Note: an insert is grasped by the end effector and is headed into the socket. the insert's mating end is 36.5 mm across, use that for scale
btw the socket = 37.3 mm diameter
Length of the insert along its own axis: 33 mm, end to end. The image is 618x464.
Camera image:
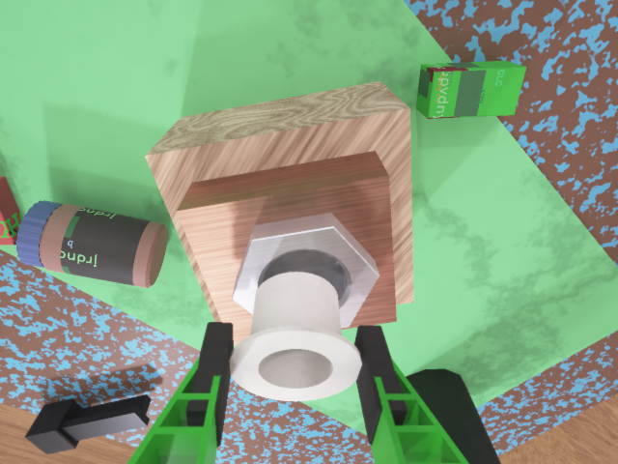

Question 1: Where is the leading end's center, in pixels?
(296, 300)
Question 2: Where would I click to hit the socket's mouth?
(304, 287)
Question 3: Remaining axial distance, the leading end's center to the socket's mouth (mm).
3 mm
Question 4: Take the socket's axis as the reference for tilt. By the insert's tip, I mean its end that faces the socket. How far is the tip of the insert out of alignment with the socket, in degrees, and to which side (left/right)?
2 degrees, right
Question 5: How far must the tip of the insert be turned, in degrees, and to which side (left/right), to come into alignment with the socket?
2 degrees, left
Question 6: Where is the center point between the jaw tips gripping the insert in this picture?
(294, 341)
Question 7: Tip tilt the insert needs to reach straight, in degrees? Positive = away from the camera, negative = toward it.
+8°
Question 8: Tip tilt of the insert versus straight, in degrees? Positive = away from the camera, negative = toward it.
-8°
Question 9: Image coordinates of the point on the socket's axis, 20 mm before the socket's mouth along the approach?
(306, 321)
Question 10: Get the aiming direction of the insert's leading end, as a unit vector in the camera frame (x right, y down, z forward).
[-0.02, -0.64, 0.77]
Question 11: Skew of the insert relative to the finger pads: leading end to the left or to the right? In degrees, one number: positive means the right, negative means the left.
2
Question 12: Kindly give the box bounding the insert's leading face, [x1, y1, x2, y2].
[255, 271, 337, 325]
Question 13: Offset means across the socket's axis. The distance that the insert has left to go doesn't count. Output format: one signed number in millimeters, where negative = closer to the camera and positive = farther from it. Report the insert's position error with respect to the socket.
5
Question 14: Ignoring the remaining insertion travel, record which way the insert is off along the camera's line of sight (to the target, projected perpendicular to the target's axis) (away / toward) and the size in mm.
Away, 5 mm
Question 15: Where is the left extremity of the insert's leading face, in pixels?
(255, 301)
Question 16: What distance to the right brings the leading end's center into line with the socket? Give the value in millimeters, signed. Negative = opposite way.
4
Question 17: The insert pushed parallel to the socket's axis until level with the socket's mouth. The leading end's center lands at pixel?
(296, 296)
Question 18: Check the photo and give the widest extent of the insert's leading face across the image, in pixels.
83
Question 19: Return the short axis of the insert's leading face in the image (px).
54
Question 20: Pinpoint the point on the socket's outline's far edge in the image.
(305, 318)
